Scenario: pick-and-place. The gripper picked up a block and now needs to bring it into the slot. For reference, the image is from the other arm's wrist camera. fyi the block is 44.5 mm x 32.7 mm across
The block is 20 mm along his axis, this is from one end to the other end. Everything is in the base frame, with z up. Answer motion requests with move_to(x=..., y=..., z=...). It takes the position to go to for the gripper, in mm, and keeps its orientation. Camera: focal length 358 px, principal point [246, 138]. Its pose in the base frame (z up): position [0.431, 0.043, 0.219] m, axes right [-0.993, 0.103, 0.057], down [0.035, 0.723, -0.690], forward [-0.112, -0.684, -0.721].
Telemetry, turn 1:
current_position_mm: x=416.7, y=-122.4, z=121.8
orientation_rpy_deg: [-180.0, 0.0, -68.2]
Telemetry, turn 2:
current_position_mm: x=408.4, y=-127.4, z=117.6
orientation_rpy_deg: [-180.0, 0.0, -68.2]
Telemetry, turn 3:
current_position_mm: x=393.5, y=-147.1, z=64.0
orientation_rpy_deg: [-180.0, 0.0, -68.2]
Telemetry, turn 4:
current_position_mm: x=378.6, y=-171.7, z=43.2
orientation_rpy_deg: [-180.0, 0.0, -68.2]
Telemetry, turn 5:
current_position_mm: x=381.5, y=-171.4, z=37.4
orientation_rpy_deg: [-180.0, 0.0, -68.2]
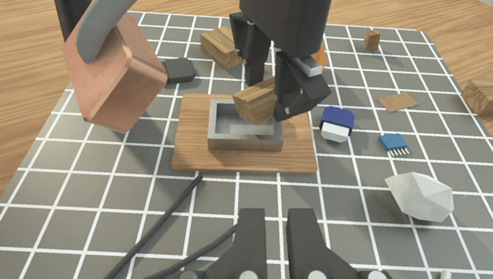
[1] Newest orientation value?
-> [-180.0, 0.0, -68.2]
